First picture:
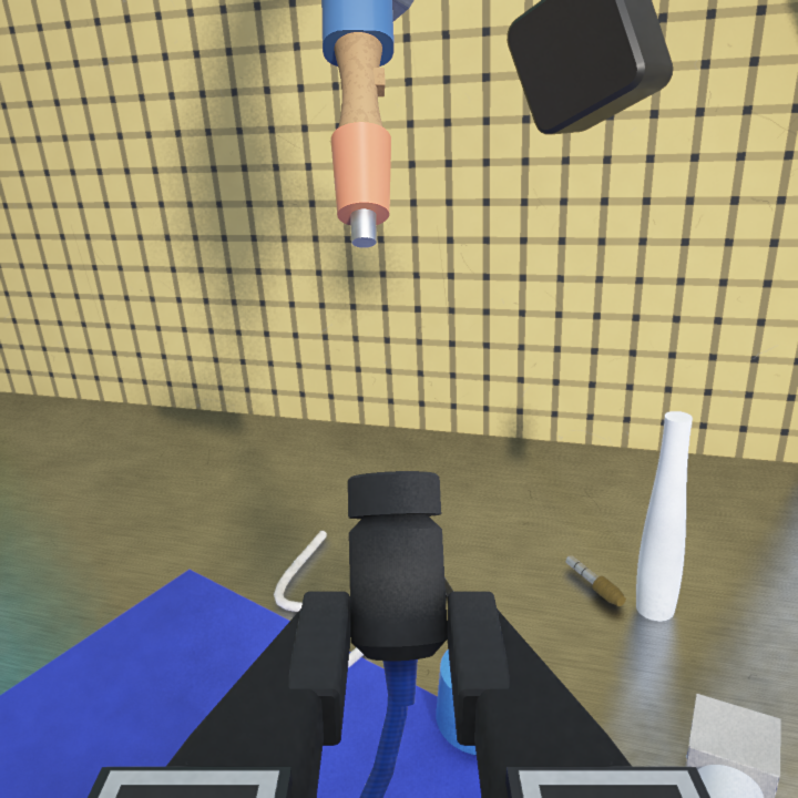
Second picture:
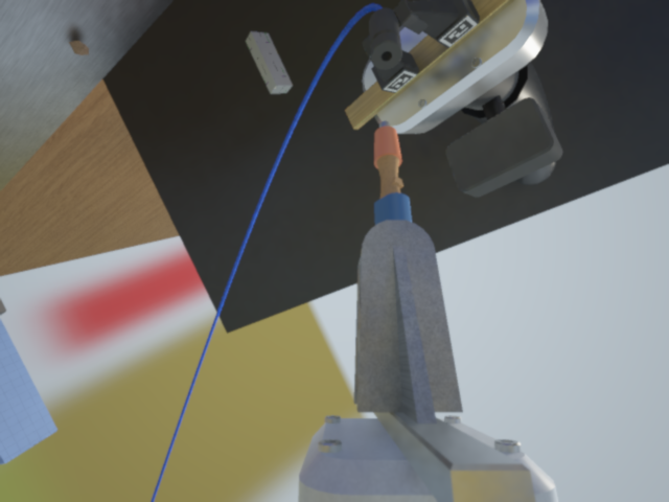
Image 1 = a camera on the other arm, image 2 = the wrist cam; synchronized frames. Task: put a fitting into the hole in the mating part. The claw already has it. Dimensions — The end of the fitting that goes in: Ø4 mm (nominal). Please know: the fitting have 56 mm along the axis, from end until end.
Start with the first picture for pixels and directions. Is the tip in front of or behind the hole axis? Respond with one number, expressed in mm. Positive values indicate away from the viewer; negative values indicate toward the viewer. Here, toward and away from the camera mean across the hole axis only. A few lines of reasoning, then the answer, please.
The first picture: tip at [364, 242], hole at [393, 476]
The second picture: tip at [384, 124], hole at [386, 56]
Let g be the gap along the axis, d the offset away from the first picture's camera, and s the offset to the right in the first picture
s ≈ -3.1 mm
In the first picture it looks 35.8 mm out along the axis: 0.99 g - 0.11 d = 35.8
In the second picture it looks -3.1 mm across the axis (right is positive): -0.59 d + 0.8 s = -3.1
Solving: g = 36.3 mm, d = 1.1 mm
Final answer: +1.1

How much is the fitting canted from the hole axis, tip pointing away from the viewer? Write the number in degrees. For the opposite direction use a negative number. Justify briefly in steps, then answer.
Tip at [364, 242]
30 mm back along its center line: [359, 71]
If it were straight, that would be at [359, 71]
The difference has a component of 0.0 px toward the viewer
At about 4.15 px/mm, that's 0.0 / 4.15 = 0.0 mm
Its back end leans asin(0.0 / 30) = 0° that way
Final answer: 0
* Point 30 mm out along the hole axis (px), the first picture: [386, 276]
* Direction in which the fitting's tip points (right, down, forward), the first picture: [0.04, 0.98, -0.21]
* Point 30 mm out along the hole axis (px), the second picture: [391, 109]
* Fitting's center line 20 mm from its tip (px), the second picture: [388, 167]
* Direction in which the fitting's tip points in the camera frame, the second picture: [0.00, -0.91, 0.42]
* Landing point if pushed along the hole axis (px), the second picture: [379, 60]
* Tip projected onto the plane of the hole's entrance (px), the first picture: [371, 477]
